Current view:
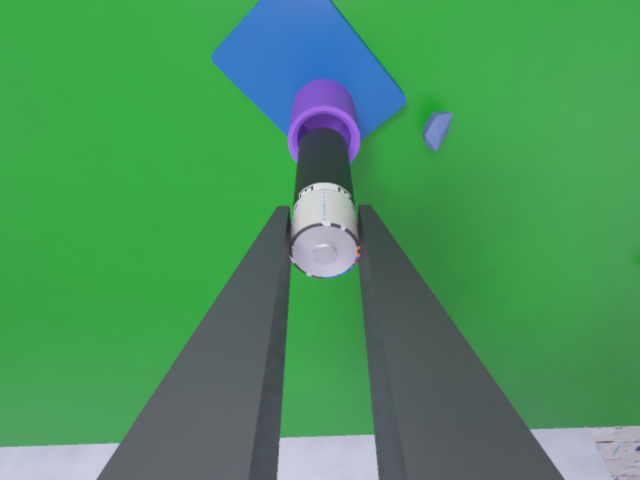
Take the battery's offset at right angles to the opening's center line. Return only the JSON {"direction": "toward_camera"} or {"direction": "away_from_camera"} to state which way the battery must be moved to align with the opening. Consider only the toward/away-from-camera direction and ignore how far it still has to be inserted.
{"direction": "toward_camera"}

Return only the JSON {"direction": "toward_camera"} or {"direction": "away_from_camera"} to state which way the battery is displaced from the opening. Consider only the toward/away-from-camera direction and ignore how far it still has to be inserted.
{"direction": "away_from_camera"}

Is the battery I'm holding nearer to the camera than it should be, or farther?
It's farther than it should be.
